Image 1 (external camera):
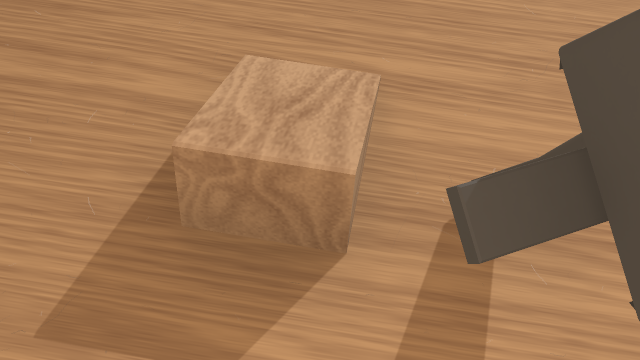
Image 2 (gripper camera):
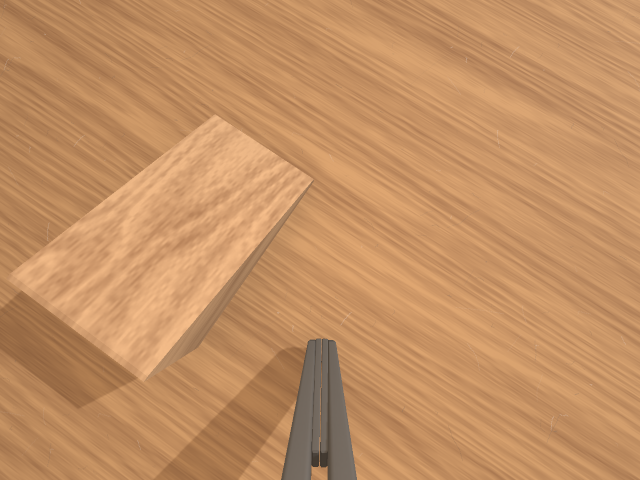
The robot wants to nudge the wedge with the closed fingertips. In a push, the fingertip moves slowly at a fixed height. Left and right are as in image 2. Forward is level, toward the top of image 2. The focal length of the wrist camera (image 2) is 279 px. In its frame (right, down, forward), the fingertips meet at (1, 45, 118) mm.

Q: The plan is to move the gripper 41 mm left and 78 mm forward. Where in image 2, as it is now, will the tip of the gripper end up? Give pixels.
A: (232, 168)

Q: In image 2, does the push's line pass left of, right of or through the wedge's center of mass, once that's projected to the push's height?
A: Right of it

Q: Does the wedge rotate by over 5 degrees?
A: Yes

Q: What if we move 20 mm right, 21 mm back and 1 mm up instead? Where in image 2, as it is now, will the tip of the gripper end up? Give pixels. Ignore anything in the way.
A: (371, 399)
